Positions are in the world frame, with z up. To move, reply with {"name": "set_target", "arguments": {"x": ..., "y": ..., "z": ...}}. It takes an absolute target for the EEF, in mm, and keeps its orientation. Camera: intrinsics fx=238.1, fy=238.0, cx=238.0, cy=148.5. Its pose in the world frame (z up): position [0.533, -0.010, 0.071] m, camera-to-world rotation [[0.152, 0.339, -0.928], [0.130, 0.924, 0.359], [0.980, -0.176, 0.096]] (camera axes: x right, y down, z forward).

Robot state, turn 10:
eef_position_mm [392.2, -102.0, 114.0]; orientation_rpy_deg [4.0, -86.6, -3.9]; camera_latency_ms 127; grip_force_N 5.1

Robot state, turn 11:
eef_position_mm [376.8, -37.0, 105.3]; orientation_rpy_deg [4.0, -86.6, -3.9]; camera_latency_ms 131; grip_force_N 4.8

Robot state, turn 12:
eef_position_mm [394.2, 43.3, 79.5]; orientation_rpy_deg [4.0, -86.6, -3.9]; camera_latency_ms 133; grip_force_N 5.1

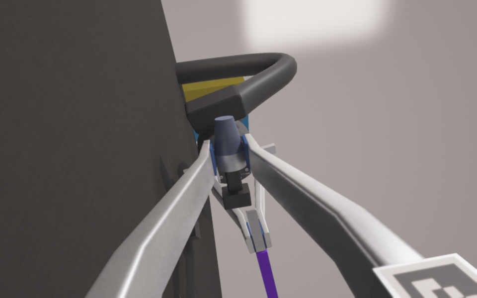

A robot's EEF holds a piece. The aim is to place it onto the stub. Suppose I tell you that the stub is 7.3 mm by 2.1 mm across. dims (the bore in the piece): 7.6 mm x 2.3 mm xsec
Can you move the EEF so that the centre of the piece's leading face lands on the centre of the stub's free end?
{"name": "set_target", "arguments": {"x": 390.4, "y": 53.8, "z": 88.3}}
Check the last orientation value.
[4.0, -86.6, -3.9]
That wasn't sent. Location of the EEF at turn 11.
[376.8, -37.0, 105.3]
